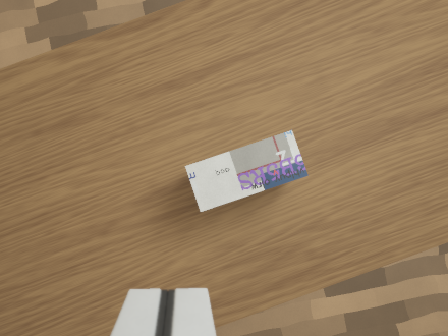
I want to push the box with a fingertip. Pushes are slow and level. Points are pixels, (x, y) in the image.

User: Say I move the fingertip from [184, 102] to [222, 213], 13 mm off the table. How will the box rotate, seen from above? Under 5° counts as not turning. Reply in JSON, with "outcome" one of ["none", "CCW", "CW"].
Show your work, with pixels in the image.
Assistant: In the image, it goes mostly down.
The center of mass is at [241, 174].
The push's line passes left of the center of mass.
Pushing down, left of the center of mass, turns it counterclockwise.
Answer: {"outcome": "CCW"}
